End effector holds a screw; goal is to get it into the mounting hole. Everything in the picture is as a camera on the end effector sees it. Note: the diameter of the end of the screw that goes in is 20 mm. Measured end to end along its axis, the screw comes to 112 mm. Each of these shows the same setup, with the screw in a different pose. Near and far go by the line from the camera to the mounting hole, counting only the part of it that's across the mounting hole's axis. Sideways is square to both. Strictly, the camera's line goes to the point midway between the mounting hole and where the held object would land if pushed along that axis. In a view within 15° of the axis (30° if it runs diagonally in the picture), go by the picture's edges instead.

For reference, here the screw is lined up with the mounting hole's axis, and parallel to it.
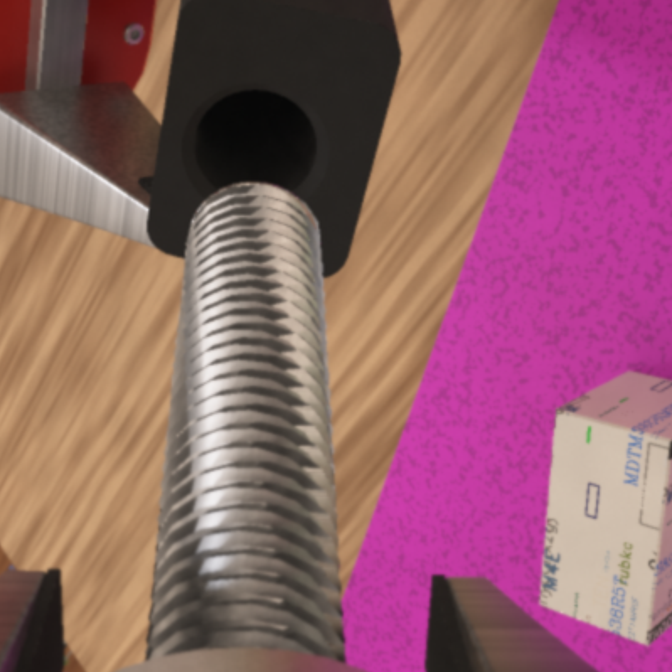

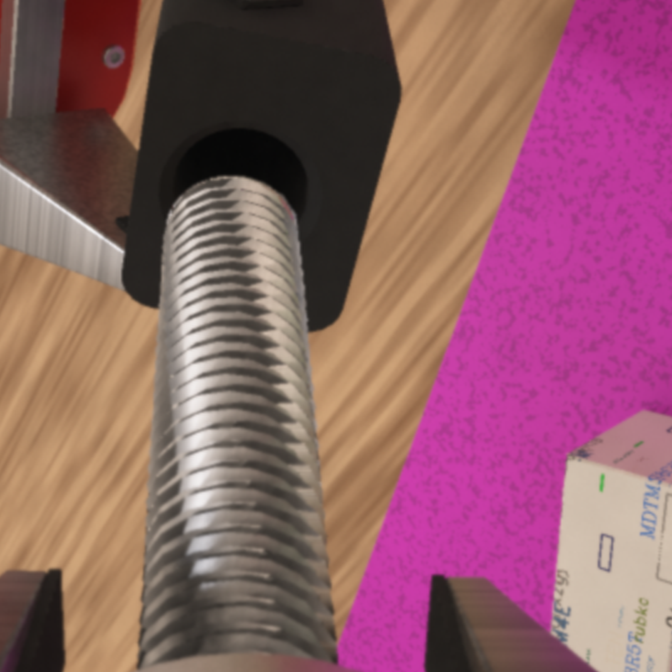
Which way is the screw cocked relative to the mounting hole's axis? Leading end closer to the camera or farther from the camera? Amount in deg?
closer, 1°
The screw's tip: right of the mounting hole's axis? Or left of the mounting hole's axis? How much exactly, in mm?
left, 1.2 mm
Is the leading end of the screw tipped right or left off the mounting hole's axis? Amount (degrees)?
left, 2°
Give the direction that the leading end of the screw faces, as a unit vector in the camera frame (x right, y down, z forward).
[-0.05, -0.62, 0.79]
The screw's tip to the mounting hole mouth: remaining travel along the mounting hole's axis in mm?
6.3 mm

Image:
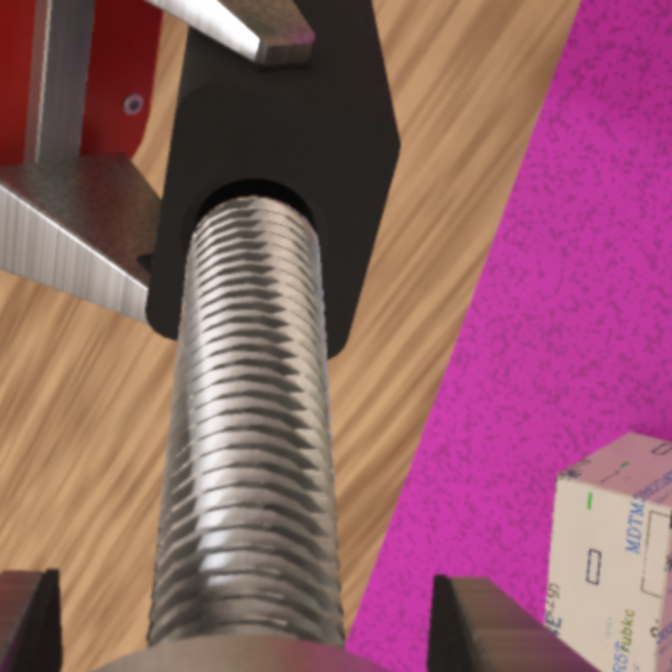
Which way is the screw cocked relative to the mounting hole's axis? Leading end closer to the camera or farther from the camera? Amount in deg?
farther, 1°
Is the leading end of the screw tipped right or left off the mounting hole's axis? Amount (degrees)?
0°
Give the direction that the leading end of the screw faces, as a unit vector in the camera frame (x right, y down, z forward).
[-0.02, -0.58, 0.82]
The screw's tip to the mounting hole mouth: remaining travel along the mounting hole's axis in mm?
18.7 mm

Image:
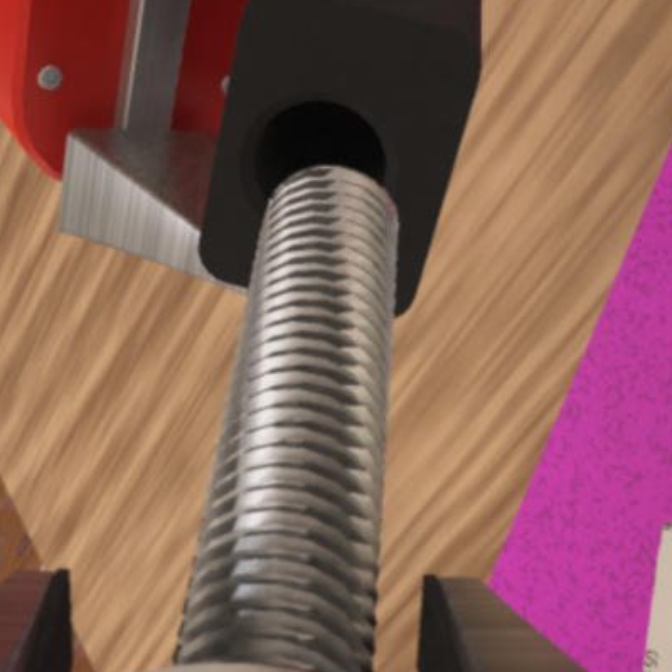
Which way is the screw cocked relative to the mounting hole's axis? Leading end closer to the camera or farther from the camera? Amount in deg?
closer, 9°
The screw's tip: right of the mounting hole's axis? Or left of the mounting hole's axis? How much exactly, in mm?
right, 4.2 mm
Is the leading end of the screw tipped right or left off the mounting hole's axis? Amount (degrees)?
left, 5°
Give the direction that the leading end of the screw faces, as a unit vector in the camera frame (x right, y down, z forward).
[0.09, -0.64, 0.77]
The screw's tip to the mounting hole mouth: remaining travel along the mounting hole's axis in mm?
11.1 mm

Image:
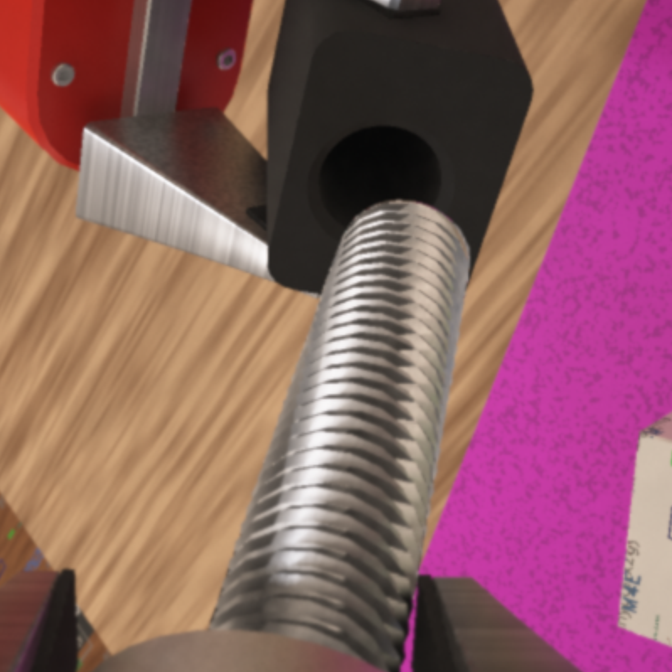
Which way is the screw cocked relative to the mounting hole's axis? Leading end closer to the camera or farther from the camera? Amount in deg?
farther, 4°
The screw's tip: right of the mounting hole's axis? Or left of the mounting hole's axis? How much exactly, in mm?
right, 1.9 mm
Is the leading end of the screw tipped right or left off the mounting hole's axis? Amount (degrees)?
right, 12°
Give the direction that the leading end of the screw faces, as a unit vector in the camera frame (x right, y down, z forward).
[0.20, -0.57, 0.80]
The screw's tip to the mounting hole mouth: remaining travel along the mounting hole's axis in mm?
25.5 mm

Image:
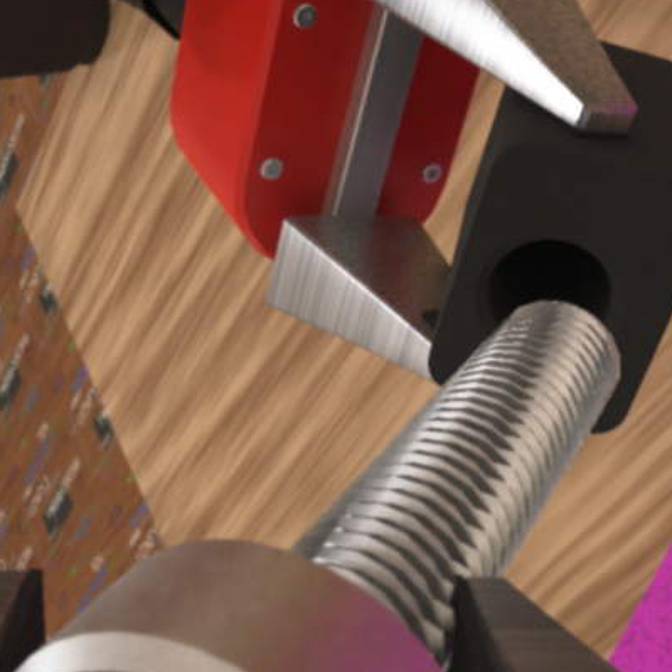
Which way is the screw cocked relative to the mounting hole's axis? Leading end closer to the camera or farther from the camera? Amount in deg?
farther, 7°
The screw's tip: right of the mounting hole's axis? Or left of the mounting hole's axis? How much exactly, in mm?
right, 1.9 mm
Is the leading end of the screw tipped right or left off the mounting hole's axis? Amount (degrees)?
right, 13°
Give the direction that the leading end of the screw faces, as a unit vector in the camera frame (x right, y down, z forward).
[0.44, -0.36, 0.82]
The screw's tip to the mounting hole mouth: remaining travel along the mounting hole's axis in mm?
23.1 mm

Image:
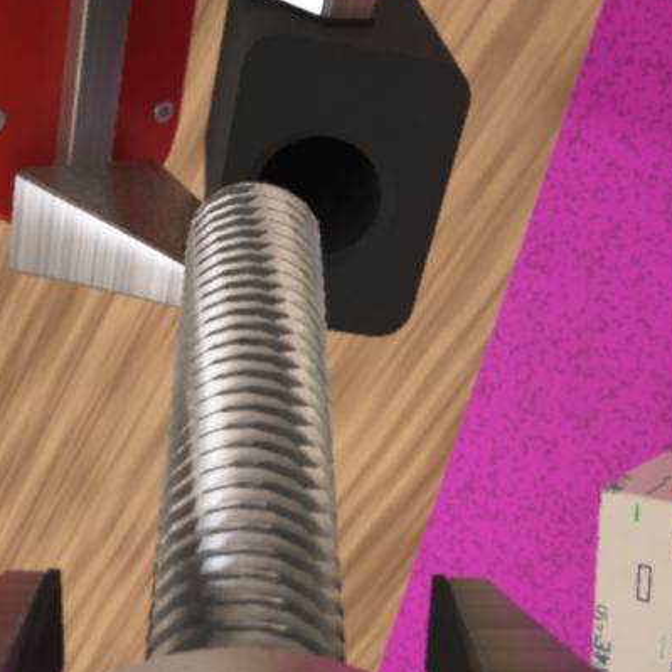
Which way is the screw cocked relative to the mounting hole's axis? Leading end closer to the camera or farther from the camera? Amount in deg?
closer, 6°
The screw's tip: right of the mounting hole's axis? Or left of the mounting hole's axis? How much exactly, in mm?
left, 10.8 mm
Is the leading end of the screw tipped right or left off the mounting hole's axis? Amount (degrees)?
right, 3°
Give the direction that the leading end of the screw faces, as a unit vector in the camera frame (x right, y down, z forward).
[-0.01, -0.60, 0.80]
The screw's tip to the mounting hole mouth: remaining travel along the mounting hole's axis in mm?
15.9 mm

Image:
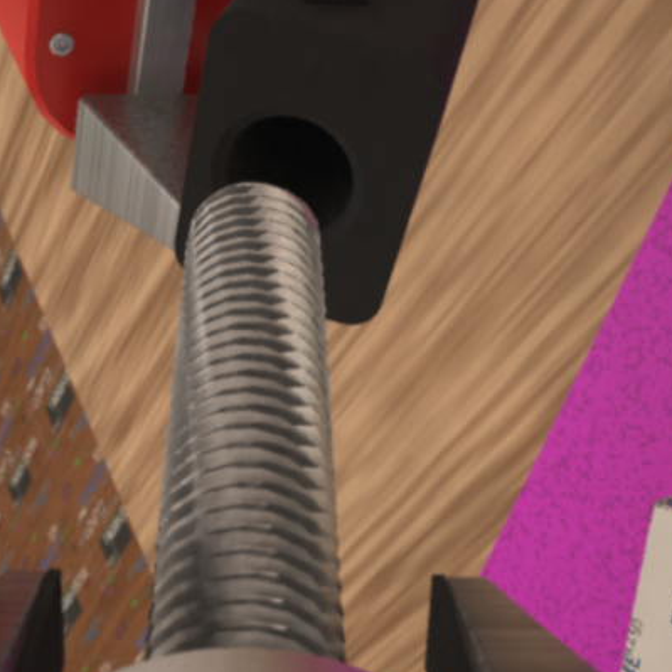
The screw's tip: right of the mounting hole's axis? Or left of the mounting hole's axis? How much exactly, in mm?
left, 0.5 mm
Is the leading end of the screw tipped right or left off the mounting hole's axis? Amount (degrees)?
left, 13°
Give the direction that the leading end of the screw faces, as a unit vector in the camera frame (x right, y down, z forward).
[-0.01, -0.60, 0.80]
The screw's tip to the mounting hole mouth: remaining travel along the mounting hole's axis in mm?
14.2 mm
